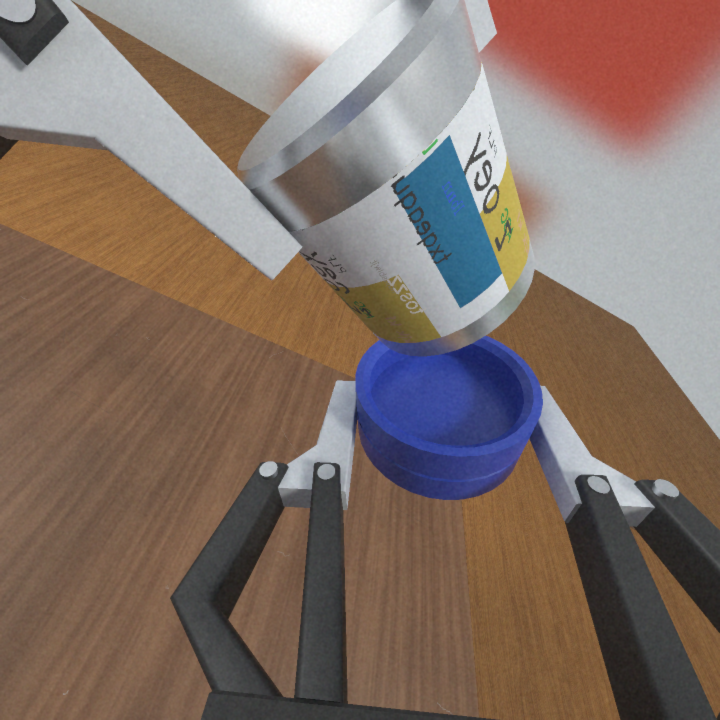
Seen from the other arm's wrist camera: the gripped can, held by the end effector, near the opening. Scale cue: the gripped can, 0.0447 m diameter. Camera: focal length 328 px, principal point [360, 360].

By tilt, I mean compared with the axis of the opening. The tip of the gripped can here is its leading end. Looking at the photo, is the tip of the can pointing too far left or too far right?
It's pointing too far right.
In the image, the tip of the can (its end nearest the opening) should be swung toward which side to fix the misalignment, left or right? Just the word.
left
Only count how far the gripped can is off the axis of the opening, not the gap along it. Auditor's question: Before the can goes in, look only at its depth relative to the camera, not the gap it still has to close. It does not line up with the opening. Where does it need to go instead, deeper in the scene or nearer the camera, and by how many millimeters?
Nearer the camera, 7 mm
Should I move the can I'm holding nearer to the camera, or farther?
I should move it nearer.
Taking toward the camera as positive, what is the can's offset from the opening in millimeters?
-7 mm
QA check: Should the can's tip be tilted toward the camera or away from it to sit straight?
The tip should be tilted 20° toward the camera.
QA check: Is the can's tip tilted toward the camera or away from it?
The tip is tilted 20° away from the camera.
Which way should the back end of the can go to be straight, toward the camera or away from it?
Away from the camera, by 20°.
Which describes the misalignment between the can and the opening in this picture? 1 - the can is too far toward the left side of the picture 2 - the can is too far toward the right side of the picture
1
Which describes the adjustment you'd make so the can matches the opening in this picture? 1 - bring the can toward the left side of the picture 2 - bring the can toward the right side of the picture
2
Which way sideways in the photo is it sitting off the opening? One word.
left
